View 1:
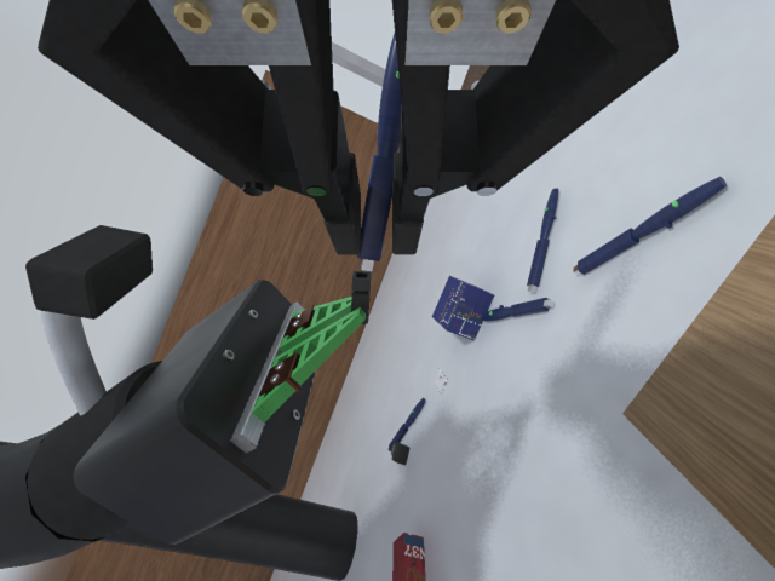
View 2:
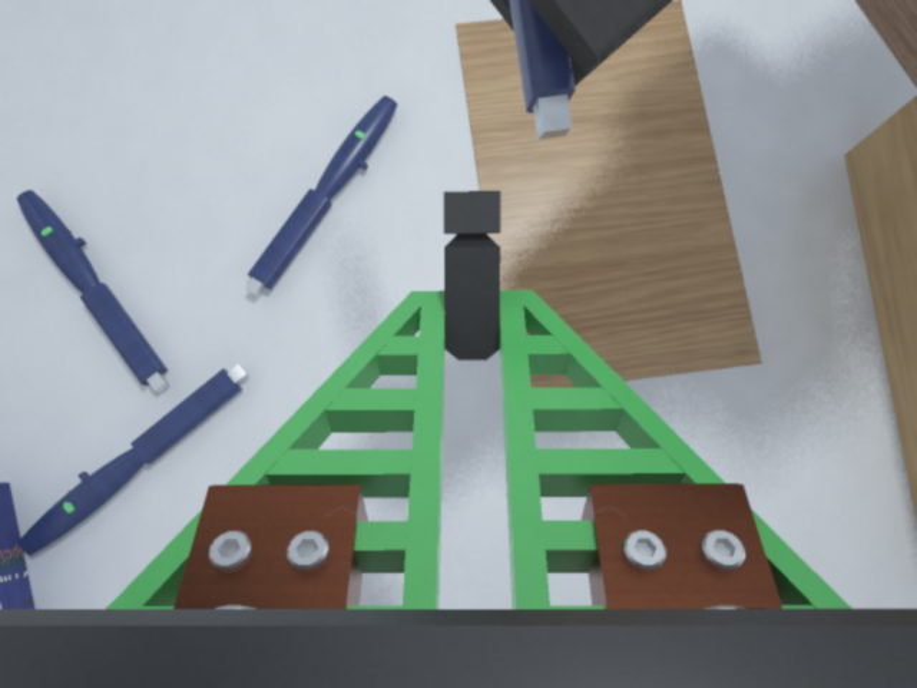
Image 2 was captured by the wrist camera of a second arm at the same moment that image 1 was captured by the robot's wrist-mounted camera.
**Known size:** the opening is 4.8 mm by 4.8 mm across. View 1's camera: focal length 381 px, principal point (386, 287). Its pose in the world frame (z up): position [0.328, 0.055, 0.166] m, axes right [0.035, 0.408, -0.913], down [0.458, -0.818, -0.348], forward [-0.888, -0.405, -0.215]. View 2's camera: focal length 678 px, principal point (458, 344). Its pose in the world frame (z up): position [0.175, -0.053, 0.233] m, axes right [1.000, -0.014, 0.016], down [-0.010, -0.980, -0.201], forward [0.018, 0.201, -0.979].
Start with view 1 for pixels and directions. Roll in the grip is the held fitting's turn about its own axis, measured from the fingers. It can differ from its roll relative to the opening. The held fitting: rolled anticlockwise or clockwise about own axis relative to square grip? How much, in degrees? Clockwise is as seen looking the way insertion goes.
Can't tell exactly from this view: probably between 2° clockwise and 28° anticlockwise. I'd look again from closer, or from another side.
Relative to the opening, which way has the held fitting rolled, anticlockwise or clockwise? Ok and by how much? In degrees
Can't tell exactly from this view: somewhere between 10° clockwise and 19° anticlockwise. A closer look or another angle would help.
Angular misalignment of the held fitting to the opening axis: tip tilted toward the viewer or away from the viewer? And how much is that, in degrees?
8° toward
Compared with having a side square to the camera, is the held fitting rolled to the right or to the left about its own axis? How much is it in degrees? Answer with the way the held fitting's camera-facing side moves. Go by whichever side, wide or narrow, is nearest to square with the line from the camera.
Can't tell exactly from this view: probably between 20° left and 33° right. I'd look again from closer, or from another side.
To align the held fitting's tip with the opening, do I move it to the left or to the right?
left
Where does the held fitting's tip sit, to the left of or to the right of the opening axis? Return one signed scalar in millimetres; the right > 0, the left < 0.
1.8
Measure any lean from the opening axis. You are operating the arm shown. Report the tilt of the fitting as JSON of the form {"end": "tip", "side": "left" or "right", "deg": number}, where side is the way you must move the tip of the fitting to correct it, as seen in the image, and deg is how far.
{"end": "tip", "side": "right", "deg": 7}
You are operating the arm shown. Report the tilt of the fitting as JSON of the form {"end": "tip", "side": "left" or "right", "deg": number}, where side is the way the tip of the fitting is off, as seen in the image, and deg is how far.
{"end": "tip", "side": "left", "deg": 7}
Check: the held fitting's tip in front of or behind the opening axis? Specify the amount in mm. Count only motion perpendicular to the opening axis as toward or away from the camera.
12.1 mm in front
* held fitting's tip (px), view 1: (366, 269)
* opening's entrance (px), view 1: (362, 275)
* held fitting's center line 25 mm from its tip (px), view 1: (377, 206)
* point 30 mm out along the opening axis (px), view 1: (365, 207)
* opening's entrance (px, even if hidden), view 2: (471, 193)
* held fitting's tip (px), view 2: (554, 134)
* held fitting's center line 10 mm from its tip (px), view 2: (544, 64)
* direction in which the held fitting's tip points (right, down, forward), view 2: [0.15, 0.99, 0.03]
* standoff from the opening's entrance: 8.4 mm
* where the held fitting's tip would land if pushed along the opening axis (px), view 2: (553, 193)
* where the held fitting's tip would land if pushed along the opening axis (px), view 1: (365, 288)
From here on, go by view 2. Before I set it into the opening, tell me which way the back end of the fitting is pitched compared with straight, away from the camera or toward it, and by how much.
Away from the camera by 6°
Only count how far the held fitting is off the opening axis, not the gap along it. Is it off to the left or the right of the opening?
right
